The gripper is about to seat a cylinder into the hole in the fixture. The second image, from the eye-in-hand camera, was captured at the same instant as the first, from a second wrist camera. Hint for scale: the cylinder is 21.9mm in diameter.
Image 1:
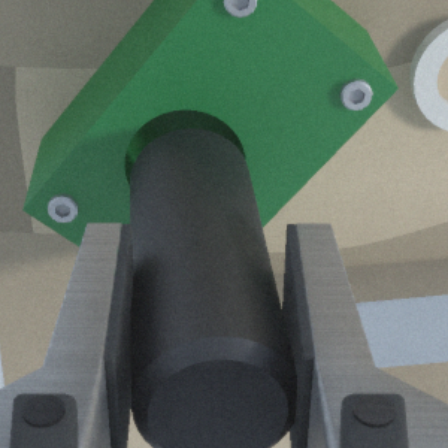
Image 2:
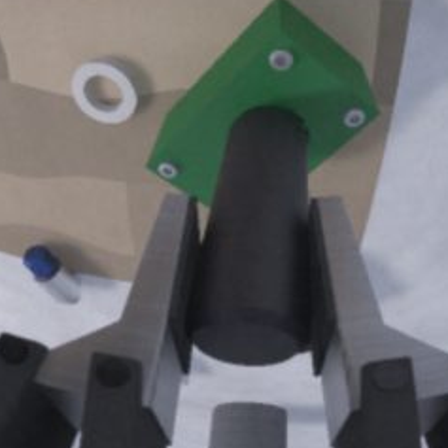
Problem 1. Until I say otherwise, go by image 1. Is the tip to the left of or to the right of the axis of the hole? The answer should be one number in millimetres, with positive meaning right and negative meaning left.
0.6
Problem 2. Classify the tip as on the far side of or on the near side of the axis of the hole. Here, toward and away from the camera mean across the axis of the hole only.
Far side
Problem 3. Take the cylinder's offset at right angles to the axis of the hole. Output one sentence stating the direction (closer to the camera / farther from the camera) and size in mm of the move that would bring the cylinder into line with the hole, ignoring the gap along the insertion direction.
Move it 1.6 mm closer to the camera.
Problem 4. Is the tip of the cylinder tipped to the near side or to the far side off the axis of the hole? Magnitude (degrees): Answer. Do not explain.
0.7 degrees to the near side
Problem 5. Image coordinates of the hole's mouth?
(185, 165)
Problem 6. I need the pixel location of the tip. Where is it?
(189, 178)
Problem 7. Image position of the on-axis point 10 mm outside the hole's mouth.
(186, 191)
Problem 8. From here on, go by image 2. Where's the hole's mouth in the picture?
(269, 137)
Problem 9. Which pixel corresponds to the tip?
(267, 137)
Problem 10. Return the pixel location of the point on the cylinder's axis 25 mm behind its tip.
(261, 198)
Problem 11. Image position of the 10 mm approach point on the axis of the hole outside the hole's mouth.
(269, 159)
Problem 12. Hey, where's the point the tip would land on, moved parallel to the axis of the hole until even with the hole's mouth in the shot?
(267, 133)
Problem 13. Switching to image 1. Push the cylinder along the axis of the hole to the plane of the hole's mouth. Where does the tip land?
(189, 173)
